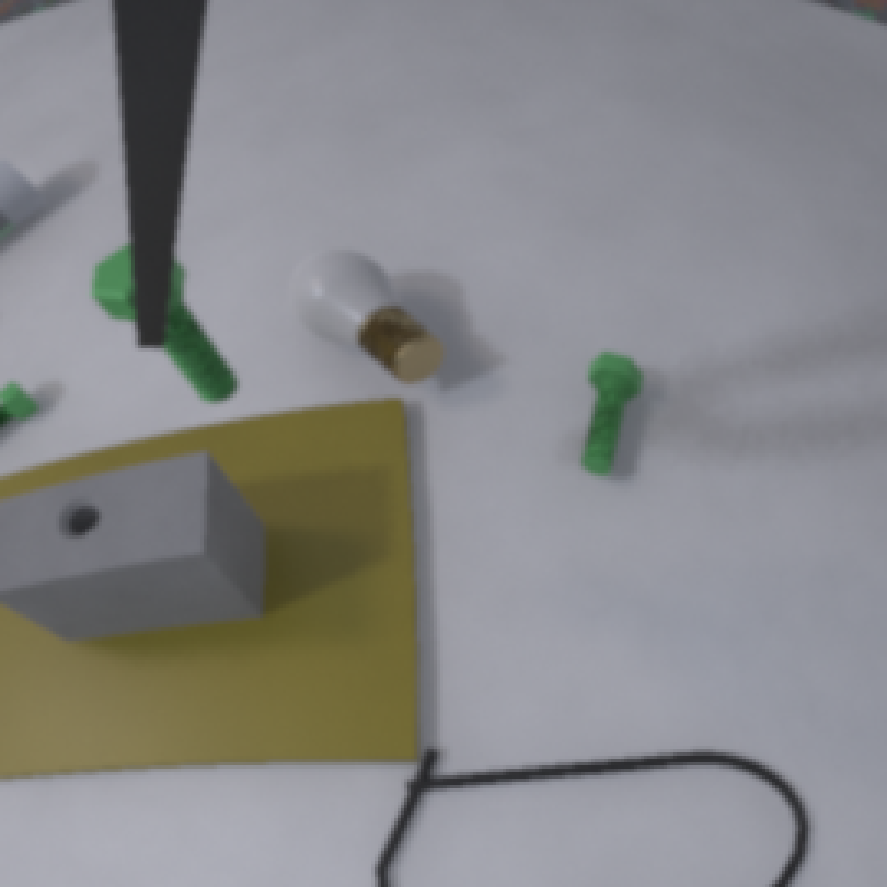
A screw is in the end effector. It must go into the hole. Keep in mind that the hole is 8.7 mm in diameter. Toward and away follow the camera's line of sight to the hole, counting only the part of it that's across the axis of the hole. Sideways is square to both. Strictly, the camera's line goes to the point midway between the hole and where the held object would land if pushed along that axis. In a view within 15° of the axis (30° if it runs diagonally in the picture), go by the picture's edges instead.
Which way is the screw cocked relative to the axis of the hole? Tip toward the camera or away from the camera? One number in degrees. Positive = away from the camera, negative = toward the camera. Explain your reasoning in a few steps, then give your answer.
Tip at (219, 388)
30 mm back along its center line: (145, 290)
If it were straight, that would be at (145, 290)
The difference has a component of 0.0 px toward the camera
At about 3.85 px/mm, that's 0.0 / 3.85 = 0.0 mm
Its back end leans asin(0.0 / 30) = 0° that way
Answer: 0
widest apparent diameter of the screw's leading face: 41 px
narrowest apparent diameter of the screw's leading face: 28 px
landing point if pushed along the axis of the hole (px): (274, 469)
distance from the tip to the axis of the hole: 48.1 mm
